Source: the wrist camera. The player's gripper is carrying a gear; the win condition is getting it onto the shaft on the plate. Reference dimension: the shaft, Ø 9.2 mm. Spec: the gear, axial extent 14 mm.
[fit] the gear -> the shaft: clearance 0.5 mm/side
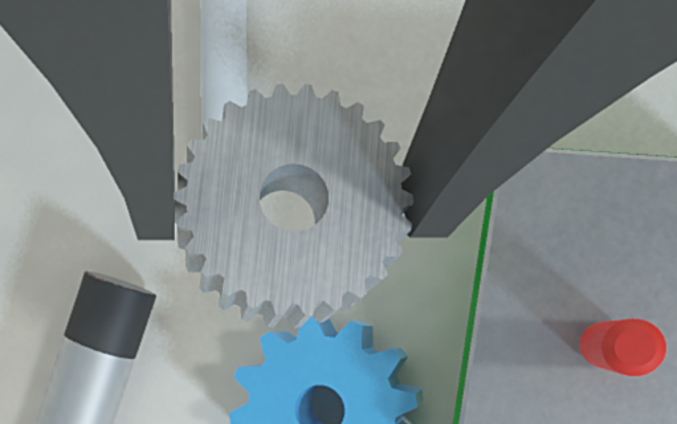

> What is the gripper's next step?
Tilt the gear's tail end 19° to the left and 7° toward the bottom of the picture, pivoting on its leading end. Move the gear 53.2 mm to the right and 20.6 mm toward the bottom of the picture. Then push it straight on.
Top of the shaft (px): (635, 347)
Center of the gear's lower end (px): (283, 221)
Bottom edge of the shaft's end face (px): (635, 366)
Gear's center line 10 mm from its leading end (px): (290, 204)
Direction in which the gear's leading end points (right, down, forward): [0.01, 0.14, 0.99]
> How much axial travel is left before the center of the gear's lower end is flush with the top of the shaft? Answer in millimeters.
Hard to tell when looking along the axis: roughly 8 to 24 mm. A side view would help.
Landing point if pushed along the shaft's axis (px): (298, 229)
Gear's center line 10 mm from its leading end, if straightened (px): (268, 213)
